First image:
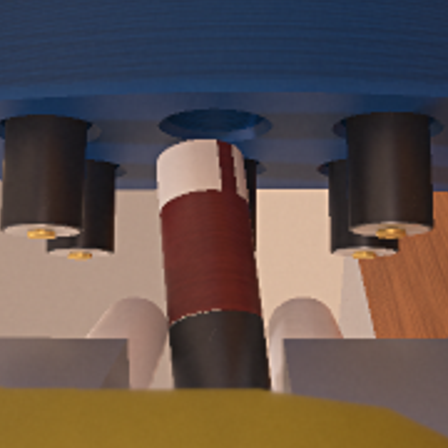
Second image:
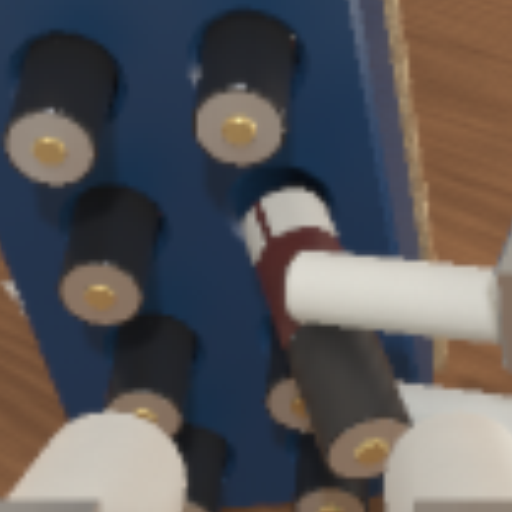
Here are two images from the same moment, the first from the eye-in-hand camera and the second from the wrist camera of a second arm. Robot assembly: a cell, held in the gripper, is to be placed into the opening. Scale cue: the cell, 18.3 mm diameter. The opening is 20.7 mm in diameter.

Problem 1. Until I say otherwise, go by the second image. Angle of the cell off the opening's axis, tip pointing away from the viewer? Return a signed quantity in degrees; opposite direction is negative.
-2

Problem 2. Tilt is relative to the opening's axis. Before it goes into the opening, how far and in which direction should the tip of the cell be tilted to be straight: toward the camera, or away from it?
2° away from the camera

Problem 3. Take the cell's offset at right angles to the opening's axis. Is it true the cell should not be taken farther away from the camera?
No
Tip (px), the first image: (199, 161)
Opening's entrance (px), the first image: (215, 126)
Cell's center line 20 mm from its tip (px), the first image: (207, 246)
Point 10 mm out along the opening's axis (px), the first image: (214, 171)
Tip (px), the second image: (284, 221)
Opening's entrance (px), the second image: (280, 210)
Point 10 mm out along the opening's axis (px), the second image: (278, 239)
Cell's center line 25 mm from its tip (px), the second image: (315, 302)
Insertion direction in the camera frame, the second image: [0.03, -0.73, 0.68]
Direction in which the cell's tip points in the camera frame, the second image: [-0.27, -0.75, 0.60]
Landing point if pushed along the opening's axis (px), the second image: (286, 198)
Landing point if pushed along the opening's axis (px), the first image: (200, 124)
